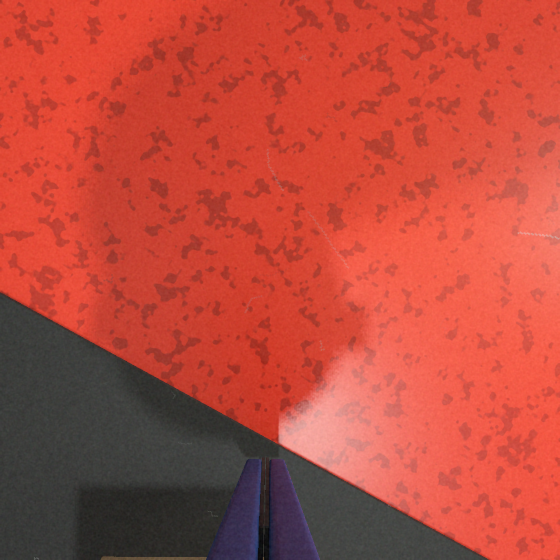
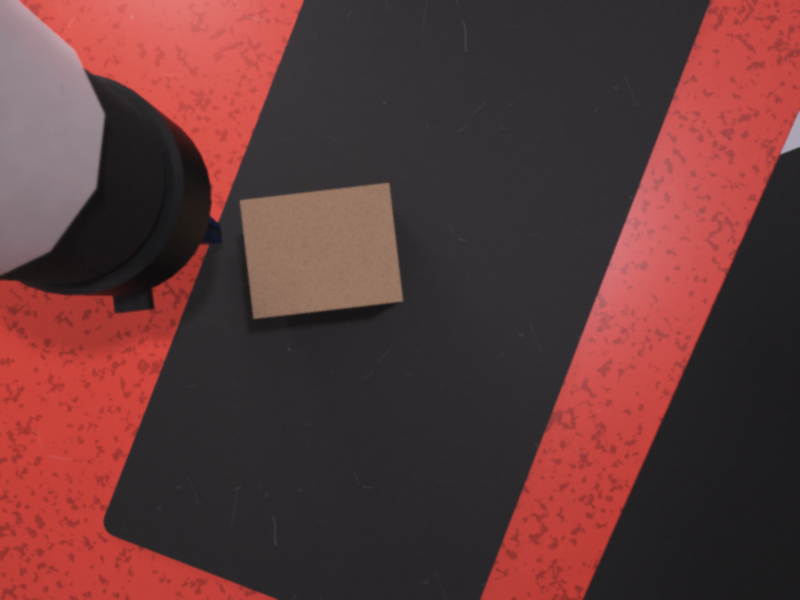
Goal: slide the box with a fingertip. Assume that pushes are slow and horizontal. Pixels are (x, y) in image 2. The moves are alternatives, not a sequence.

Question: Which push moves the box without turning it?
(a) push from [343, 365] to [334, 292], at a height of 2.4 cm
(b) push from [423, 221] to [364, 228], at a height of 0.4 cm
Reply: (a)

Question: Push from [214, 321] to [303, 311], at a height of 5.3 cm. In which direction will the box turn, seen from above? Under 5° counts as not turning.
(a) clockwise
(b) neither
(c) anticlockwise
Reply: c

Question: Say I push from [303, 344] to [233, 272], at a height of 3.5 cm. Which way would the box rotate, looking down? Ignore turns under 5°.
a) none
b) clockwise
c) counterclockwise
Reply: b
